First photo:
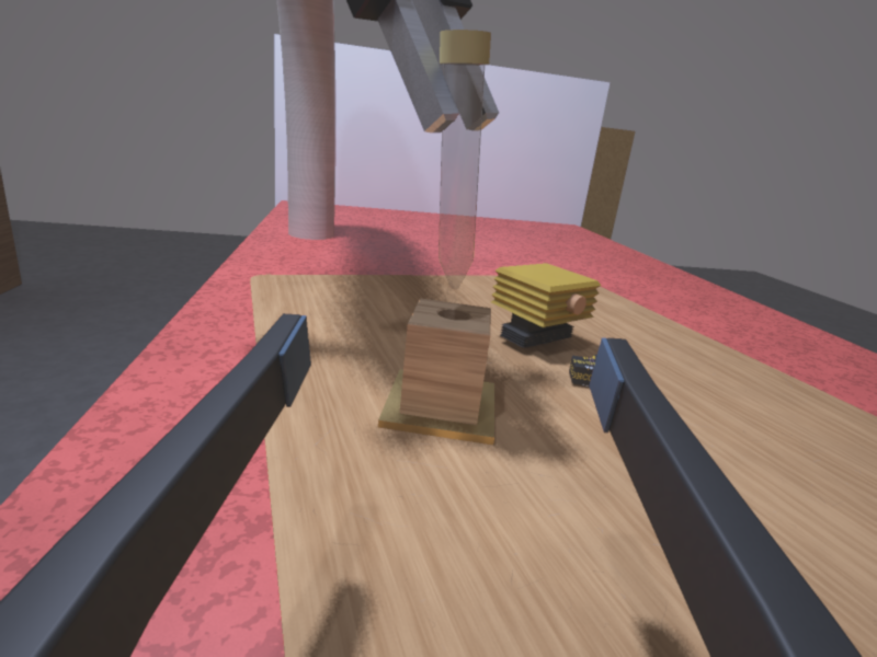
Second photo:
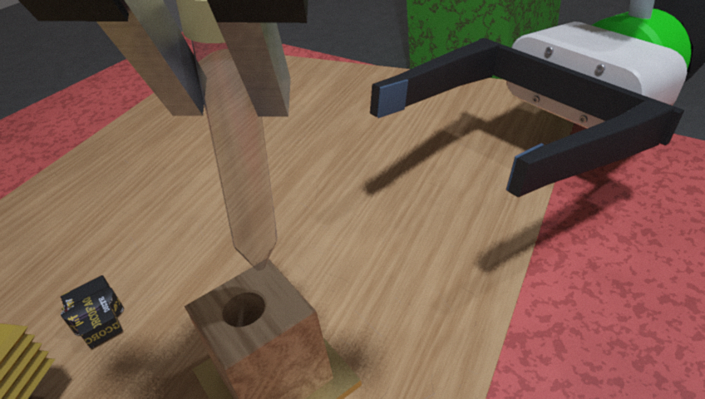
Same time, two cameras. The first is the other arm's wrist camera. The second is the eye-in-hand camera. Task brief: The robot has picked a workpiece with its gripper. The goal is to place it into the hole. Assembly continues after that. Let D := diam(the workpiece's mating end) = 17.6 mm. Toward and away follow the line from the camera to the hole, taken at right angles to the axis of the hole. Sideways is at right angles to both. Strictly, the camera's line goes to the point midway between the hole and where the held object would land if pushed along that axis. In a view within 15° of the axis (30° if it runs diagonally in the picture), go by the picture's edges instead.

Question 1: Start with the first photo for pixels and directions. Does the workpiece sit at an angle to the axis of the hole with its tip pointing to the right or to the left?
Right

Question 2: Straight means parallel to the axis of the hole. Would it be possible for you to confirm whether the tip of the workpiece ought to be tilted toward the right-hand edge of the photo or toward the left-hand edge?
It ought to be tilted toward the left-hand edge.

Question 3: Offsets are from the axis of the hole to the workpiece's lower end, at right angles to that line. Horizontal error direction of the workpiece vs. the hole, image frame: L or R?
L

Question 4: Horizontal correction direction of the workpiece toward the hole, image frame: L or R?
R

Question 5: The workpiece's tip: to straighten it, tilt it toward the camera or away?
Toward, by 5°.

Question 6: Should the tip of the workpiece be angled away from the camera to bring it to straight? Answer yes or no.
no

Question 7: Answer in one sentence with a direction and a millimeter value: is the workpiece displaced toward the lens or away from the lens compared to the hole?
It is displaced 12.2 mm toward the lens.

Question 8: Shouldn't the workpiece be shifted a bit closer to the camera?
No

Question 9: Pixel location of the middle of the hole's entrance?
(455, 313)

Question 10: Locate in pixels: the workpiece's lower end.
(454, 287)

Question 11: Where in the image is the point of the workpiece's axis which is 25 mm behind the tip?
(456, 240)

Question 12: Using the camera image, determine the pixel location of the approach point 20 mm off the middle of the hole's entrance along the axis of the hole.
(459, 278)

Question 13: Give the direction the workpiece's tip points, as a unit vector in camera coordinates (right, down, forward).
[-0.03, 0.91, 0.42]

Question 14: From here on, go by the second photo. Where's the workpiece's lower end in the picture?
(259, 266)

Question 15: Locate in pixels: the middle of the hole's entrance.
(243, 307)

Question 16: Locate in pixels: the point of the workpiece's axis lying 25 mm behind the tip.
(252, 222)

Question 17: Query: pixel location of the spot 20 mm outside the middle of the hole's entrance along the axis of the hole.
(231, 276)

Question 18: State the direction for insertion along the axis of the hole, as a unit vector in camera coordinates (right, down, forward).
[0.12, 0.76, 0.64]

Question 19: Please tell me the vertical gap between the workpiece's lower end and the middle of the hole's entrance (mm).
18.1

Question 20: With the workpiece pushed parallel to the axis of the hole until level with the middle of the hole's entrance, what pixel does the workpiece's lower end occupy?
(269, 294)

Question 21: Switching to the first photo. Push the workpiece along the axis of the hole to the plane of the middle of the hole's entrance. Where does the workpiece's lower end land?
(450, 320)
